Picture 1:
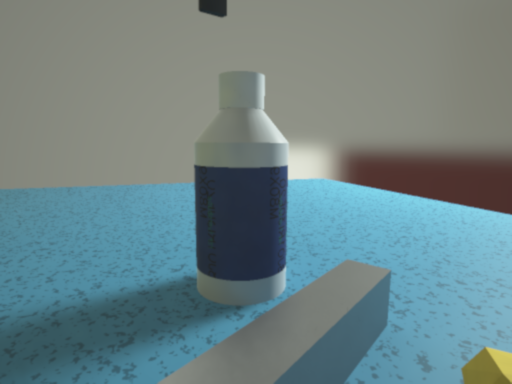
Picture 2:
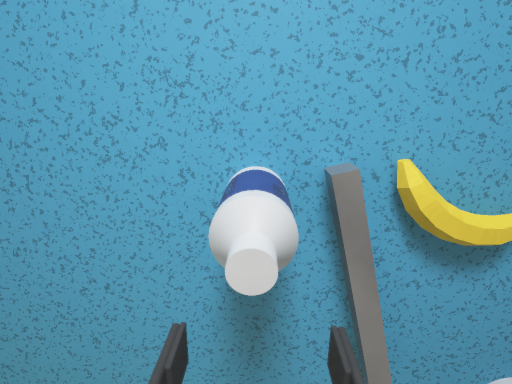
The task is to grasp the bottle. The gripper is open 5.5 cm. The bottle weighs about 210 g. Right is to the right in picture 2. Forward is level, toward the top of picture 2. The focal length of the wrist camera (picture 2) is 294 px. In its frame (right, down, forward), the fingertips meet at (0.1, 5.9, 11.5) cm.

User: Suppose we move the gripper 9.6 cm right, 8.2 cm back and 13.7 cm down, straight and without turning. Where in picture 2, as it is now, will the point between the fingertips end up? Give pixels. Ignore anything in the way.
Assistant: (365, 300)

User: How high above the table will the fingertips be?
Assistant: 3.9 cm

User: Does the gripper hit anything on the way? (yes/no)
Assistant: no
